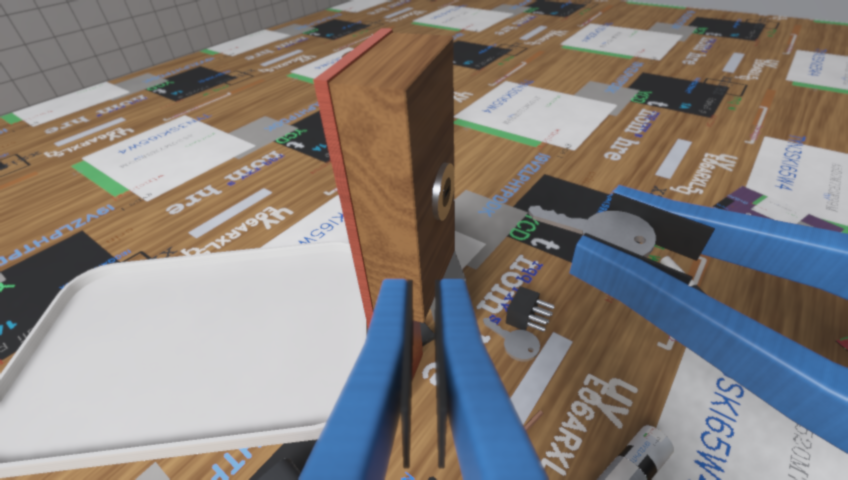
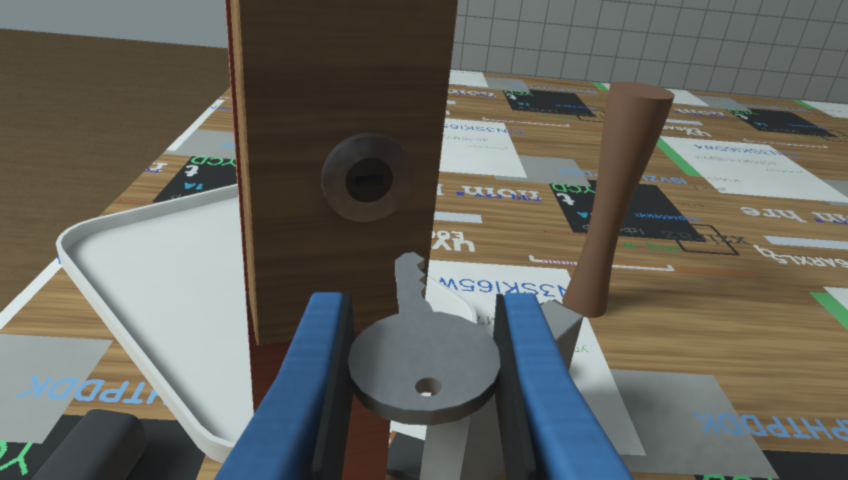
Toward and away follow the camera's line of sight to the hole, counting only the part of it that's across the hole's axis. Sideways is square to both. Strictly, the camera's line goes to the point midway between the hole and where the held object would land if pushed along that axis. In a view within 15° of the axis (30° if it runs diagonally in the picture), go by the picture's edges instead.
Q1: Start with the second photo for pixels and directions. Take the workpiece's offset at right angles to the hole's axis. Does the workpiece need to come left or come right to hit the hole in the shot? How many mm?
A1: Right, 1 mm
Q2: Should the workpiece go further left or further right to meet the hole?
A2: right
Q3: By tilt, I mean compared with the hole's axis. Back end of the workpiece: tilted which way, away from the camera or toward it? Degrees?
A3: Toward the camera, 8°
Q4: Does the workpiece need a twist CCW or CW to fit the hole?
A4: It needs a 6° twist CW.
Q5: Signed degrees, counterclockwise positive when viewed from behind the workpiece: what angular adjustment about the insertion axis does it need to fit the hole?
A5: -6
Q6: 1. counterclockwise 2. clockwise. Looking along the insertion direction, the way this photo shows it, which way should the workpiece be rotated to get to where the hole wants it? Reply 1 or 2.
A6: 2
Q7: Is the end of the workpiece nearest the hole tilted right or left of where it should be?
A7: right
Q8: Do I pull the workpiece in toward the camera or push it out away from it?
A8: Pull it in toward the camera, 2 mm.
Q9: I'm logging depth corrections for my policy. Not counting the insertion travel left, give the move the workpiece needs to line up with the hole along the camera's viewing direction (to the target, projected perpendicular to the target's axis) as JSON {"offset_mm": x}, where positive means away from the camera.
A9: {"offset_mm": -2}
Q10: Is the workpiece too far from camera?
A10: Yes
